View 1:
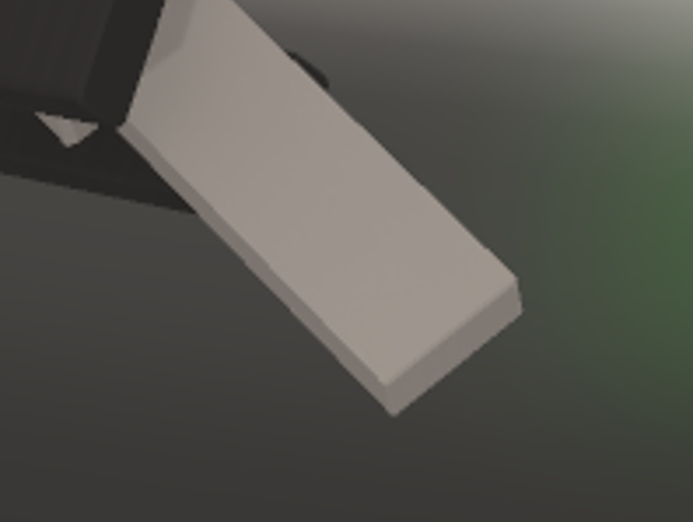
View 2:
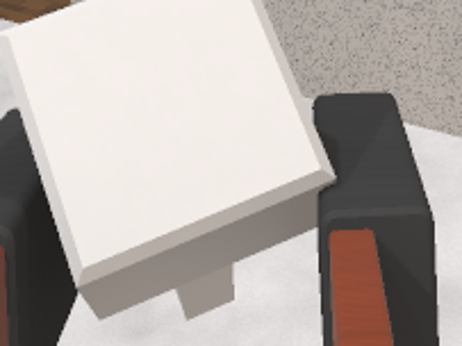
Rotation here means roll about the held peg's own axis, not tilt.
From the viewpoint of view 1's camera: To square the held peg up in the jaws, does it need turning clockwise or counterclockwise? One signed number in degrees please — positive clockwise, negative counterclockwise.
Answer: -20
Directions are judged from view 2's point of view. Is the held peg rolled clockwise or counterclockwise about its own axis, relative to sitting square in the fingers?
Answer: counterclockwise
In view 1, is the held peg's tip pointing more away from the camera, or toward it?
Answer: toward
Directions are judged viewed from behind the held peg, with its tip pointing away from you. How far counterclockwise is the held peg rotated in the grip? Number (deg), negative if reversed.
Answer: 20
